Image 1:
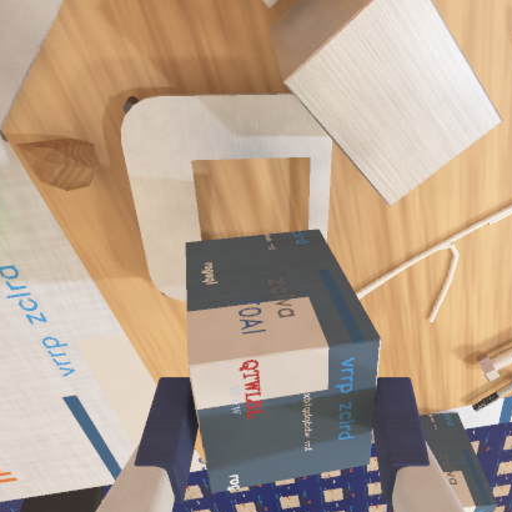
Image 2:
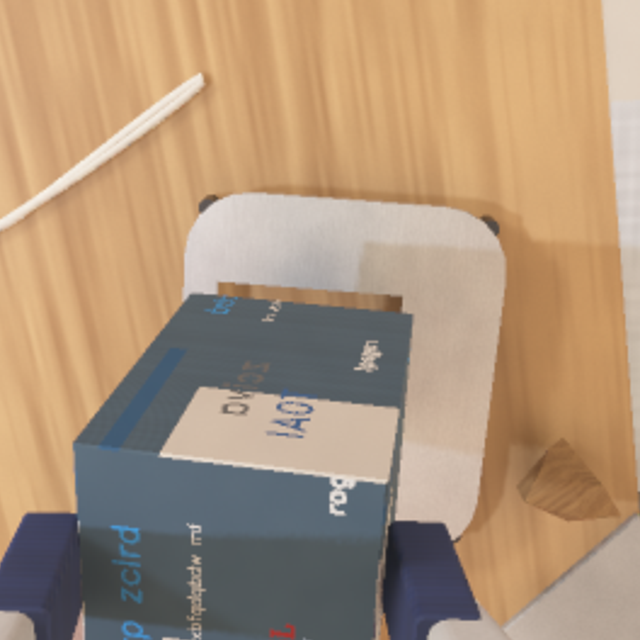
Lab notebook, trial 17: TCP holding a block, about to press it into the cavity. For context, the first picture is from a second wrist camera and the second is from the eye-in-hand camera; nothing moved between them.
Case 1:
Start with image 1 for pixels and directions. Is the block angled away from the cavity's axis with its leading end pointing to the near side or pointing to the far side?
Far side
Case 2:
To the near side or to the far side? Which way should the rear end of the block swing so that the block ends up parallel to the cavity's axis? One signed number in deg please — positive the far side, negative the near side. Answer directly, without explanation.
6
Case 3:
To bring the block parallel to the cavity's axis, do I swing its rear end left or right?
Left
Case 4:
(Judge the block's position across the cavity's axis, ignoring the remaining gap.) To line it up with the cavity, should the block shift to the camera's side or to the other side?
the camera's side
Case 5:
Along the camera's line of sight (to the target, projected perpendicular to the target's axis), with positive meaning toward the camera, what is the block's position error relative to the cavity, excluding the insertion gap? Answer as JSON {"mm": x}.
{"mm": -10.5}
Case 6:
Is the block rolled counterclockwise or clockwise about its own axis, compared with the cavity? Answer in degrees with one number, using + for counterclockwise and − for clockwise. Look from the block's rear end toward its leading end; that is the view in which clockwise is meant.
1
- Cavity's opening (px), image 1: [253, 211]
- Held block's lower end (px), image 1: [257, 291]
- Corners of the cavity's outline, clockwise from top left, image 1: [190, 160], [310, 157], [307, 255], [203, 260]
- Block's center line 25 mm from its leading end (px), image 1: [266, 326]
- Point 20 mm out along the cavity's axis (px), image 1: [255, 233]
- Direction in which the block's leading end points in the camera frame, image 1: [-0.20, -0.53, 0.83]
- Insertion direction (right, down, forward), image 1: [-0.10, -0.62, 0.78]
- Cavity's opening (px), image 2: [303, 377]
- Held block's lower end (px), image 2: [296, 403]
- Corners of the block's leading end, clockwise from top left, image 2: [191, 292], [413, 313], [396, 509], [192, 484]
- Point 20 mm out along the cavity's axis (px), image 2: [299, 401]
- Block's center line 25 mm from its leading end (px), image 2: [277, 455]
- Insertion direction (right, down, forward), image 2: [0.06, -0.28, 0.96]
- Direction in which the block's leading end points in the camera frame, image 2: [0.16, -0.36, 0.92]
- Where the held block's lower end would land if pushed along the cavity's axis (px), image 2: [307, 342]
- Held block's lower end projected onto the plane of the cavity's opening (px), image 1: [254, 231]
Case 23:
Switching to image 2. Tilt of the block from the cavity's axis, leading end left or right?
Right
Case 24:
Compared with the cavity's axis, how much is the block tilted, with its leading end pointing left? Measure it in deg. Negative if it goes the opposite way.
-5
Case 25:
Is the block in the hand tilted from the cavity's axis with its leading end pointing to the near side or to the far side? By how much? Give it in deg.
6° to the near side
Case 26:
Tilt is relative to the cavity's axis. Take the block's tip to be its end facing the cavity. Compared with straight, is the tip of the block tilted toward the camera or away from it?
The tip is tilted 6° toward the camera.
